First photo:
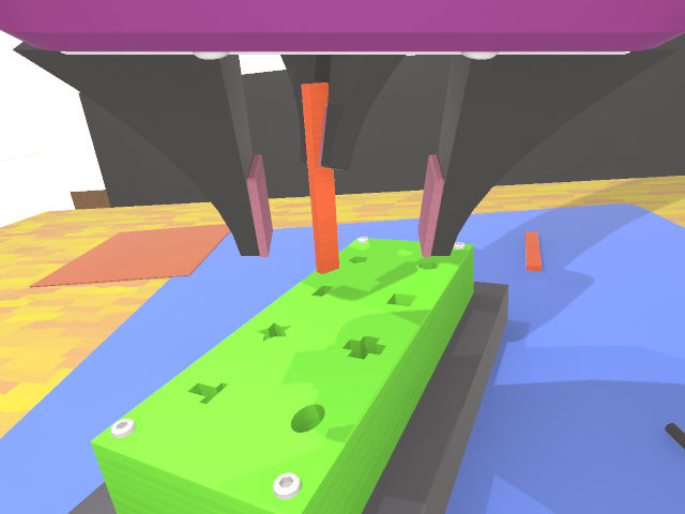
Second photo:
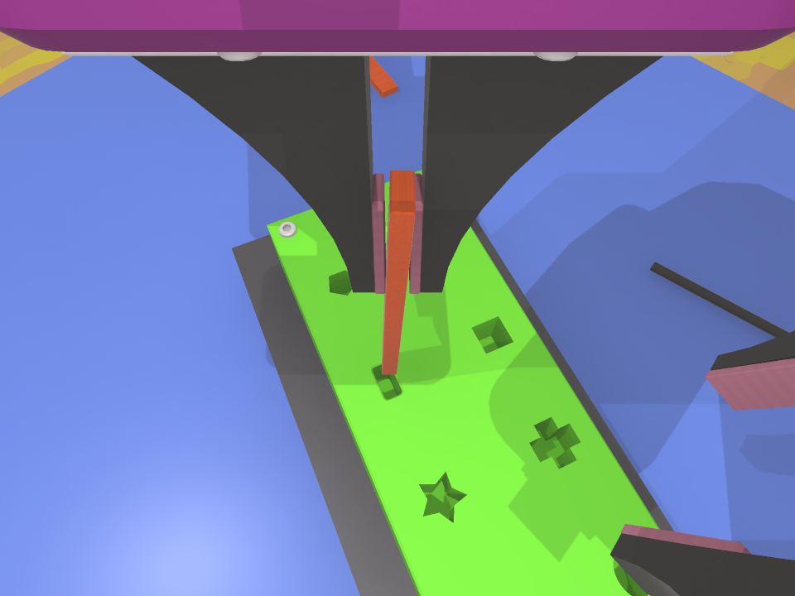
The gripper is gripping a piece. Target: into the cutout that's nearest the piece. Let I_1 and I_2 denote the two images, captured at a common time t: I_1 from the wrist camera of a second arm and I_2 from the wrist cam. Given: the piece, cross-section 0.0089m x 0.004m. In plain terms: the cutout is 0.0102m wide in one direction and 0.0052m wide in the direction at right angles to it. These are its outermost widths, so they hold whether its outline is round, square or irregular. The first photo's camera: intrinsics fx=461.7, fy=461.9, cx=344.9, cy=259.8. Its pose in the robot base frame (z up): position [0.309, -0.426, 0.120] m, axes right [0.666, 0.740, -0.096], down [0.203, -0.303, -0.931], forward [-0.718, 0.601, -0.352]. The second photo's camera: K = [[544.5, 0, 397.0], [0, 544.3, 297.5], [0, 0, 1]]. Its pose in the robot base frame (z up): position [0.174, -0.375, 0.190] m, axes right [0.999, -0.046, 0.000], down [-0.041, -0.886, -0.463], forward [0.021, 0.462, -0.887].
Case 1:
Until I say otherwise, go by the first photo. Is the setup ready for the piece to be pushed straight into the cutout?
No. Tilt the piece's top 2 degrees left, pivoting on its leading end. Roll it 24 degrees counterclockwise, as seen from its top. Shift the piece 0.31 cm left and 0.12 cm to the near side. Then slide it straight in.
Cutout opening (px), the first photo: (322, 290)
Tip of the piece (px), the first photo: (328, 270)
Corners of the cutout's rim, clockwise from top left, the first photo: (310, 294), (323, 284), (334, 285), (322, 296)
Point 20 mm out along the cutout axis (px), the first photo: (316, 242)
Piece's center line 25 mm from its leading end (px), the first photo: (323, 208)
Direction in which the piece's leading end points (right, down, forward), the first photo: [0.05, 0.93, 0.37]
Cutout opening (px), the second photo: (387, 380)
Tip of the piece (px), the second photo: (389, 359)
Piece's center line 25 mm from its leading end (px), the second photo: (392, 317)
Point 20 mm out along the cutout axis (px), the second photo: (385, 353)
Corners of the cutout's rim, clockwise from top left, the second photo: (371, 368), (388, 360), (403, 392), (385, 400)
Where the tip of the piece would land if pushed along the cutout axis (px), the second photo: (389, 369)
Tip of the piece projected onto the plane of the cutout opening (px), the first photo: (330, 287)
